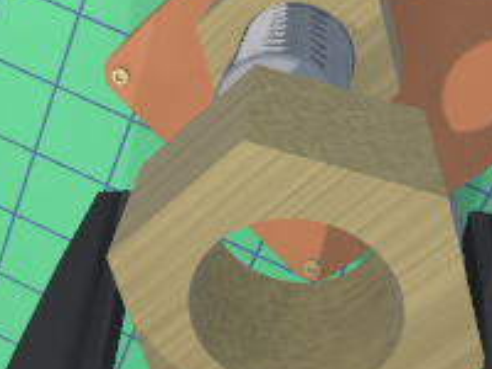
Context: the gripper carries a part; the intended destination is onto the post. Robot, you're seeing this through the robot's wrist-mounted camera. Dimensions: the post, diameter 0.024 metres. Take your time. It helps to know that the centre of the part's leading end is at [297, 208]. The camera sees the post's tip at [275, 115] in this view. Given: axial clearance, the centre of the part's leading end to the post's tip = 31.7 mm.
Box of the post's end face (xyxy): [216, 58, 337, 170]
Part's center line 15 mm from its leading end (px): [295, 279]
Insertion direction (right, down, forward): [0.23, -0.30, 0.93]
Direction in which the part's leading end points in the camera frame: [0.12, -0.33, 0.94]
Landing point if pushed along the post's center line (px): [320, 109]

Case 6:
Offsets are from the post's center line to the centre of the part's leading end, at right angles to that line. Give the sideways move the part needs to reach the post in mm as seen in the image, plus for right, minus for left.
-7 mm

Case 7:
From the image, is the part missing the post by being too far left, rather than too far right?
No

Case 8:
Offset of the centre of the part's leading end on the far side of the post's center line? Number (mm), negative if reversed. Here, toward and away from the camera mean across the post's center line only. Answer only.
-4

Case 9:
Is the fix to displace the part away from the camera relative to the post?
Yes

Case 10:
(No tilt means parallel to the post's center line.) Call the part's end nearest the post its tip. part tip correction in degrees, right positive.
6

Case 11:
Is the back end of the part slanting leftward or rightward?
It slants rightward.
